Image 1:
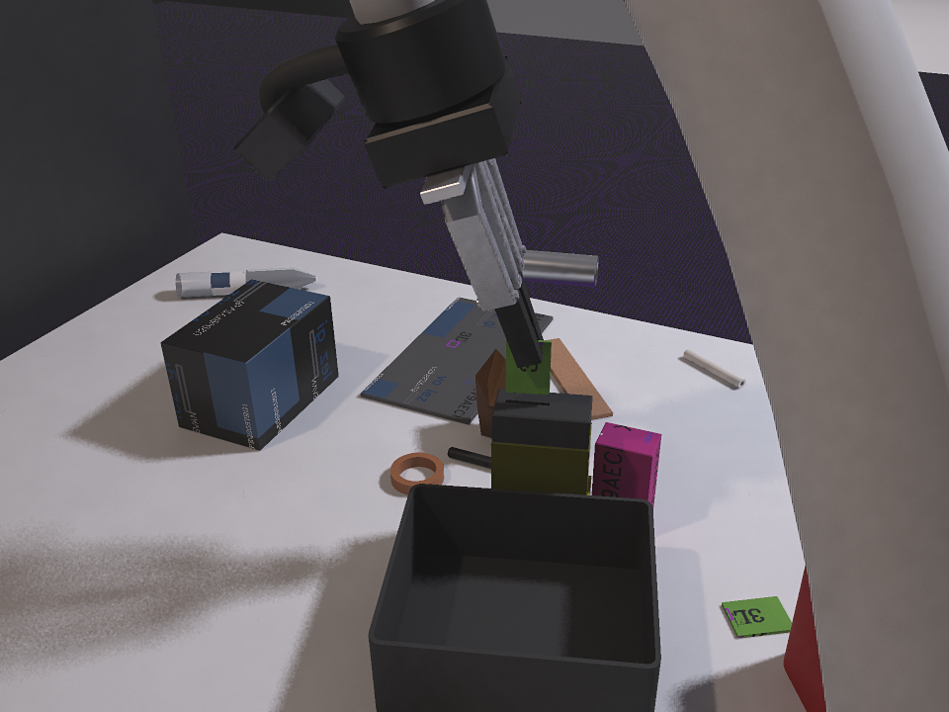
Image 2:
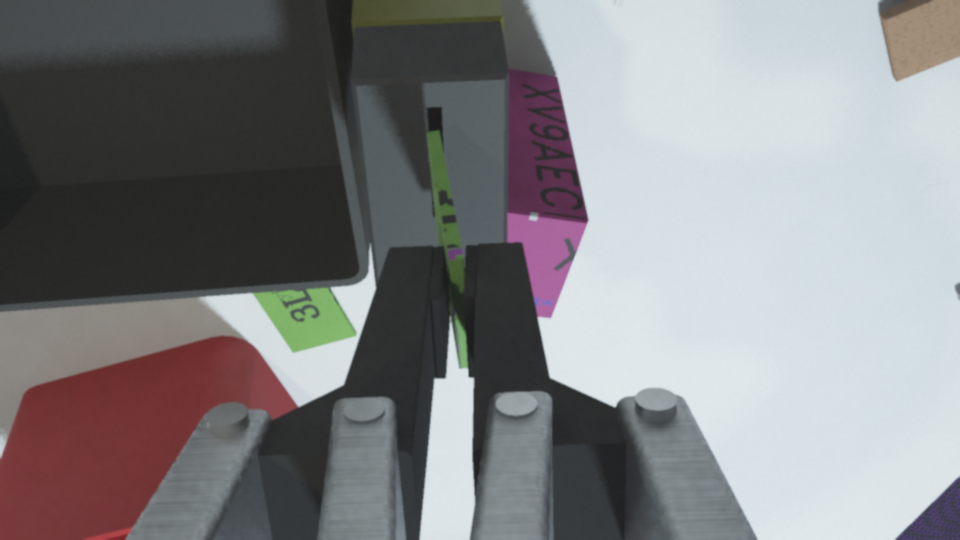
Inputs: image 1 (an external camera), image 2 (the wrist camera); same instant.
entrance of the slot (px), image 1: (527, 402)
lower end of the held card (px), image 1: (527, 392)
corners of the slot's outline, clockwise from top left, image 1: (505, 399), (549, 403), (549, 405), (505, 402)
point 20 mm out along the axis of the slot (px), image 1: (528, 372)
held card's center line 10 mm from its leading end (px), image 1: (528, 376)
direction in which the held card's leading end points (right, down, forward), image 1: [0.00, 0.89, 0.45]
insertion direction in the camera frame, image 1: [0.02, 0.86, 0.52]
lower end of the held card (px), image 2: (438, 187)
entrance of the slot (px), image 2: (437, 164)
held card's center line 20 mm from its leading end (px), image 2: (451, 263)
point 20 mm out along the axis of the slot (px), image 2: (440, 237)
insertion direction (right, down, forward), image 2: [-0.06, -0.68, 0.73]
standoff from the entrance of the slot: 7 mm
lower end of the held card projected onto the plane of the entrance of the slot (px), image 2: (437, 164)
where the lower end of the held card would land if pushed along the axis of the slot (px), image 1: (527, 402)
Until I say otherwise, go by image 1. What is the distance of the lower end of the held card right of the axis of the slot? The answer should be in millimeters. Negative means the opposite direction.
0
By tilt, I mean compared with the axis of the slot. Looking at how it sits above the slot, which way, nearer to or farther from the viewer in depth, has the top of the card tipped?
Away from the viewer
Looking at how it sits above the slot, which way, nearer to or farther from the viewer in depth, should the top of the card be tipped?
Toward the viewer
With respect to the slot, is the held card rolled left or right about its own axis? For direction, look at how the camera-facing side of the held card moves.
right
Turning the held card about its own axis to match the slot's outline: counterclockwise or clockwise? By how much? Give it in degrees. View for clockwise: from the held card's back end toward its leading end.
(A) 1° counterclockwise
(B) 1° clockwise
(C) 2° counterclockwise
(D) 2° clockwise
D
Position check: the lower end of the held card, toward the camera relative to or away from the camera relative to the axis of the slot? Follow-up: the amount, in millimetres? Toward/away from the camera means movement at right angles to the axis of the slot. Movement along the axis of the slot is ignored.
0 mm
